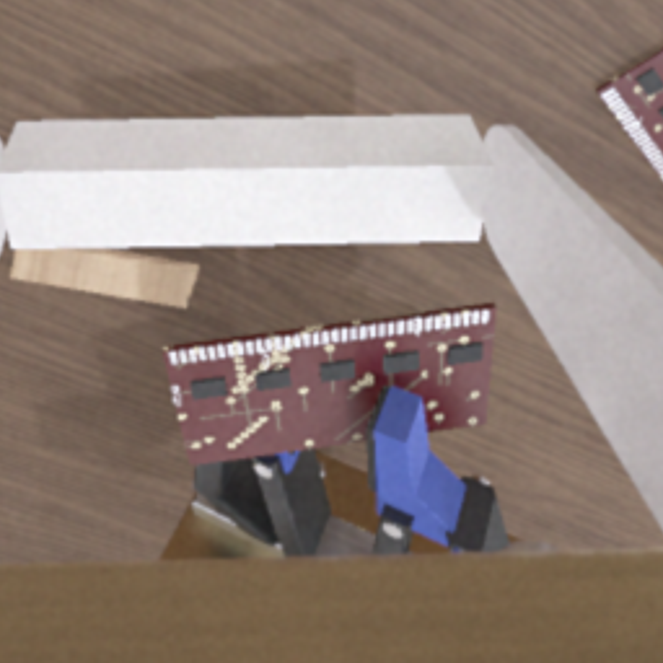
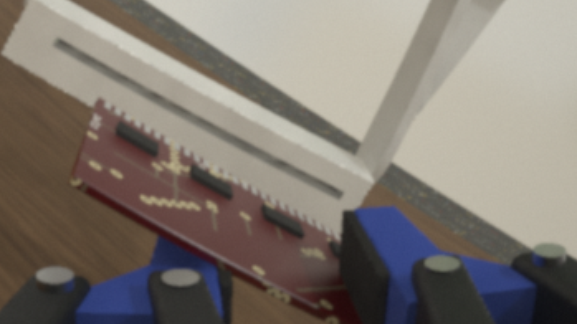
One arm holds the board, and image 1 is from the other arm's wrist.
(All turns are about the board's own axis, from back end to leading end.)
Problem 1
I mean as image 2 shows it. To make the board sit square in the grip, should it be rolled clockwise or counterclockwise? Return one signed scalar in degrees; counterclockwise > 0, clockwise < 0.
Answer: 32
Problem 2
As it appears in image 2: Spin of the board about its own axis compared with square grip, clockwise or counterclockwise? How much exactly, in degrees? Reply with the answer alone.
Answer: clockwise, 32°
